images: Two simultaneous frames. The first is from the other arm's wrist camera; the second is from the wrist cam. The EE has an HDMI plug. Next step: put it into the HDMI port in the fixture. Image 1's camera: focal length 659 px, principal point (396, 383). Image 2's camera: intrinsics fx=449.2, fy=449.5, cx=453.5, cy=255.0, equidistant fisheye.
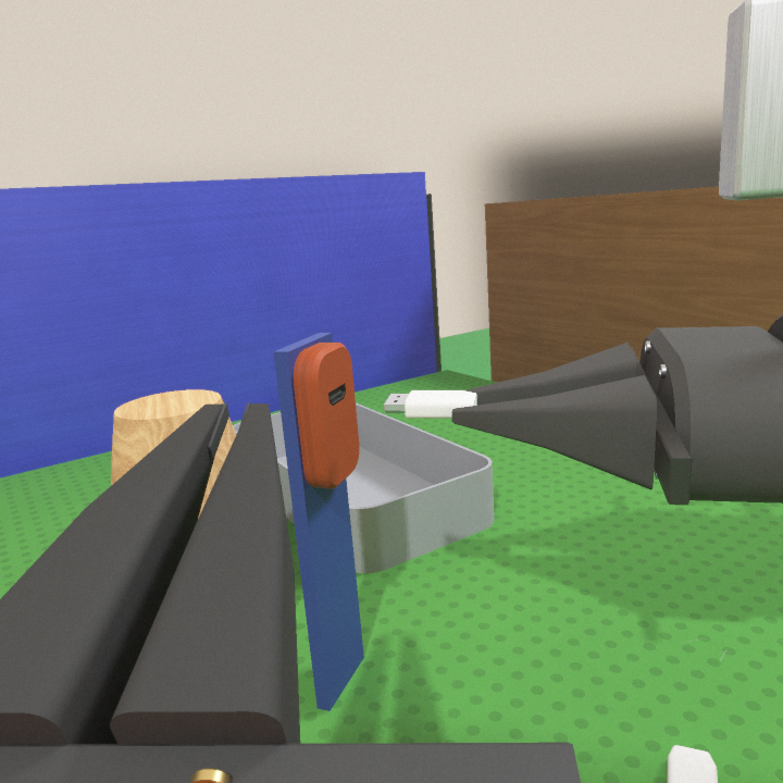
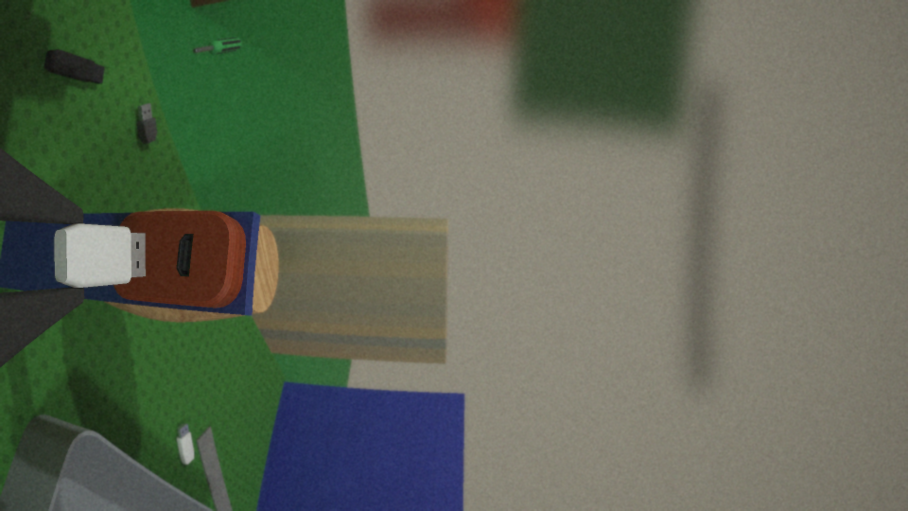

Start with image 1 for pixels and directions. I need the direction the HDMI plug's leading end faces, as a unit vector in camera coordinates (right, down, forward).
[-0.98, 0.00, 0.21]
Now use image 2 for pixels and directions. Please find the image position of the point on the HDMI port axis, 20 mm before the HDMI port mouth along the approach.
(153, 245)
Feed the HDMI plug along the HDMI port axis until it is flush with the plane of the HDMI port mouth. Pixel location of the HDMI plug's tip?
(174, 263)
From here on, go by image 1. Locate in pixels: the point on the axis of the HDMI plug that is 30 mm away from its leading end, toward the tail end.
(459, 404)
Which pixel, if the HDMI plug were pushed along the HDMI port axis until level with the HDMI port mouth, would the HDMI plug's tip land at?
(342, 402)
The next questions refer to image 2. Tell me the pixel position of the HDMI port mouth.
(184, 254)
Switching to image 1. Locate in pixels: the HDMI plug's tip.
(387, 404)
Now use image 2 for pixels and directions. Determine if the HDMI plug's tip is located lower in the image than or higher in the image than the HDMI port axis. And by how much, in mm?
Lower, 4.2 mm
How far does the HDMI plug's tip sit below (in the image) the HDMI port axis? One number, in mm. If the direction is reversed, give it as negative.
+4.2
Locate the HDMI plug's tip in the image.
(140, 254)
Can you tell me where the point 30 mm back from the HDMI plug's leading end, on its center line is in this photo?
(77, 255)
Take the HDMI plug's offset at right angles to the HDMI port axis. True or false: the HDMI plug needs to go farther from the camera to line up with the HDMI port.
False
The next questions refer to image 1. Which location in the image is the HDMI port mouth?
(337, 395)
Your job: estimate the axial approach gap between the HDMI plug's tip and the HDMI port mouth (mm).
21.1 mm
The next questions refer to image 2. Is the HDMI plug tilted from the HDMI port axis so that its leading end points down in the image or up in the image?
Up
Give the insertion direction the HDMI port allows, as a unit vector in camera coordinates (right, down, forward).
[0.00, 0.16, 0.99]
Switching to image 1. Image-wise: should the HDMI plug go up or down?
Up
